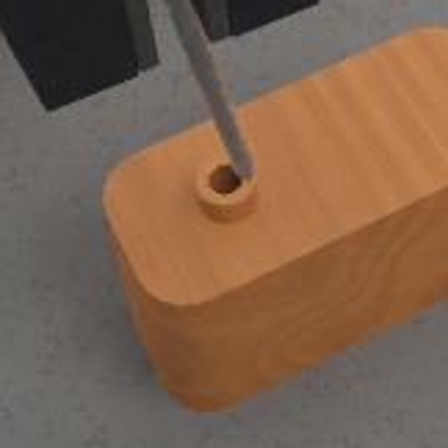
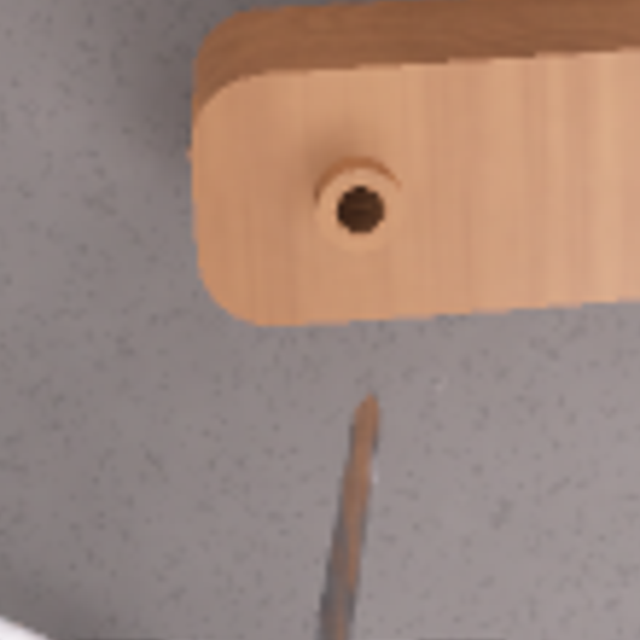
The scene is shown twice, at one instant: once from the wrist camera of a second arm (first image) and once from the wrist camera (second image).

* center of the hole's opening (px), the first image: (225, 178)
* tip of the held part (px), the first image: (250, 180)
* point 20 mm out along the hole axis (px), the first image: (210, 79)
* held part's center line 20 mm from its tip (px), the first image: (217, 99)
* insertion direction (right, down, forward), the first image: [0.06, 0.71, 0.70]
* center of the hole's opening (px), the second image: (360, 211)
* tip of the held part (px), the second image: (371, 393)
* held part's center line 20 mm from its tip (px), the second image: (349, 531)
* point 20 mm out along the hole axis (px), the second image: (378, 291)
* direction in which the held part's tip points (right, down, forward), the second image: [0.11, -0.28, 0.95]
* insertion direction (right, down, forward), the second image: [-0.03, -0.17, 0.98]
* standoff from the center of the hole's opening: 14.5 mm
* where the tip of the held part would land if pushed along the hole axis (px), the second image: (359, 328)
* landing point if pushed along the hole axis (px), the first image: (259, 249)
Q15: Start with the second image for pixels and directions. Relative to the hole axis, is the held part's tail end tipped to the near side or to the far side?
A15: far side
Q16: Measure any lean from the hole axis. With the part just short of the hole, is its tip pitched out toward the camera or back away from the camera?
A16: Out toward the camera
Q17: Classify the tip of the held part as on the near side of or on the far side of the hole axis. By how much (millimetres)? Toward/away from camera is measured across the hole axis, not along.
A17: 10.4 mm to the far side
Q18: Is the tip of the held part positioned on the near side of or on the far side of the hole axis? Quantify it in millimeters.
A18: 10.4 mm to the far side
